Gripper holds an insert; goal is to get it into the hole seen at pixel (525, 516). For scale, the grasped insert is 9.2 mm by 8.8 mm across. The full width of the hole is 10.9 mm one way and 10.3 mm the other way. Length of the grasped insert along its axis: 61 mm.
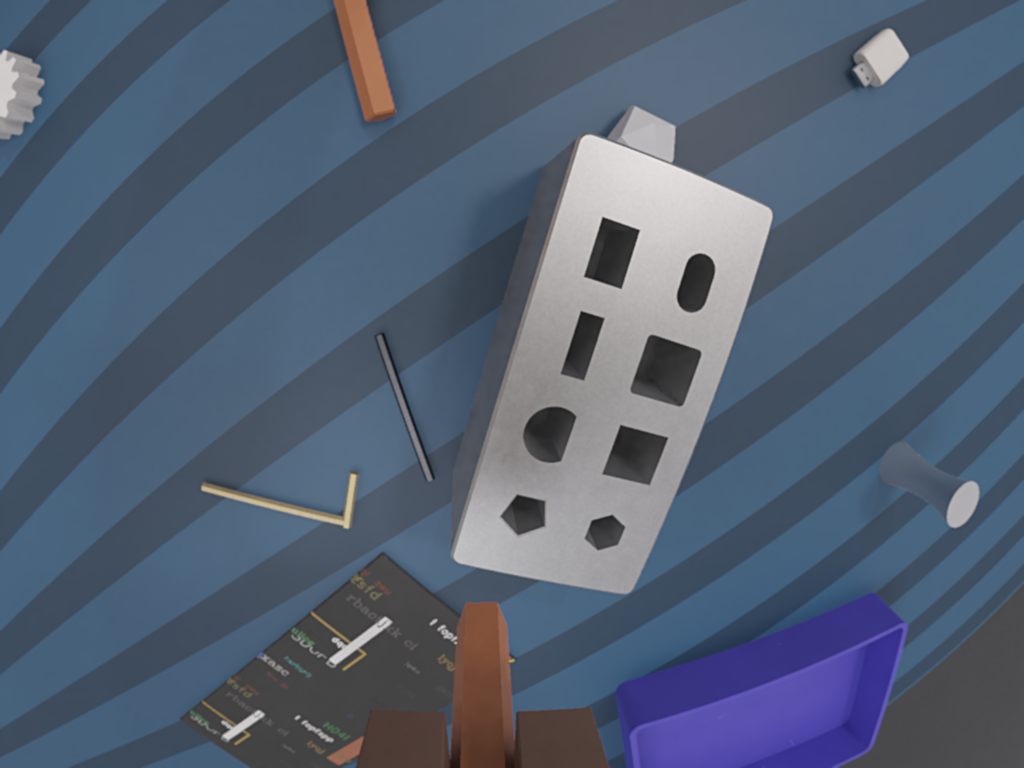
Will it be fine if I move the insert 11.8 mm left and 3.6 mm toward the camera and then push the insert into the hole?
Not yet. That move goes the wrong way. Swing the insert's tail end 2.1° right, pivoting on its tip. Twist it 15.9° clockwise, as seen from its tail end. Move the insert 11.8 mm right and 3.6 mm toward the camera. Then guide it straight in.
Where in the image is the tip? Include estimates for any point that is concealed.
(482, 617)
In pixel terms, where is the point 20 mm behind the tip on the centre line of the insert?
(482, 692)
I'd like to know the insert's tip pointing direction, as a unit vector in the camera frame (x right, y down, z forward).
[-0.04, -0.26, 0.97]
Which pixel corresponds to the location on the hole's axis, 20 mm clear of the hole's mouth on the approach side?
(535, 562)
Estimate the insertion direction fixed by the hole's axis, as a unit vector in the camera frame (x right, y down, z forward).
[-0.08, -0.27, 0.96]
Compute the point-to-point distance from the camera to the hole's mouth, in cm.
13.1 cm
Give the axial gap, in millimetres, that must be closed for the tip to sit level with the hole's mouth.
30.7 mm
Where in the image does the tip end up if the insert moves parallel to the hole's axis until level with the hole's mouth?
(476, 536)
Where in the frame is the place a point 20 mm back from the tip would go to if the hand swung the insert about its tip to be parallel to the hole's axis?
(487, 693)
